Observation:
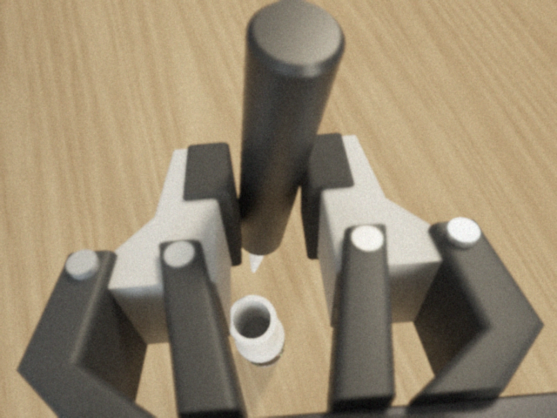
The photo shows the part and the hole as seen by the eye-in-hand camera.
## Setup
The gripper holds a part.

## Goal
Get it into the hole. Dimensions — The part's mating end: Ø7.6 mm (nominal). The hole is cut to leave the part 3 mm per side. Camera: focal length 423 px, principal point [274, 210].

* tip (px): [253, 270]
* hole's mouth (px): [252, 319]
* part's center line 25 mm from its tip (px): [257, 247]
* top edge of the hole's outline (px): [252, 300]
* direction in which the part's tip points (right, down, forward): [-0.09, 0.41, 0.91]

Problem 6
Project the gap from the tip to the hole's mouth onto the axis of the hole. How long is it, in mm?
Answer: Hard to tell when looking along the axis: about 0 to 12 mm. A look from the side would settle it.
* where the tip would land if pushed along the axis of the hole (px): [254, 274]

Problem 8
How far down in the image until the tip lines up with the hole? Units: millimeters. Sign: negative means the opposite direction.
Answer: 16.1

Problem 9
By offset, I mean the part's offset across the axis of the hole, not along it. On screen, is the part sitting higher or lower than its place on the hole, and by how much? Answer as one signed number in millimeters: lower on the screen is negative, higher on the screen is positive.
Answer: +16.1 mm

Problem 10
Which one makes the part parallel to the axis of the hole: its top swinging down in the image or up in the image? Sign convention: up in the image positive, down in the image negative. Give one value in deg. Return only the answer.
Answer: -0.5

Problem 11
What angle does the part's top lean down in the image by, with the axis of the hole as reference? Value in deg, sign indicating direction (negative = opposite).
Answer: -0.5

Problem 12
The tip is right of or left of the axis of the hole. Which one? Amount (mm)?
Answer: 0.7 mm right
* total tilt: 6.9 degrees
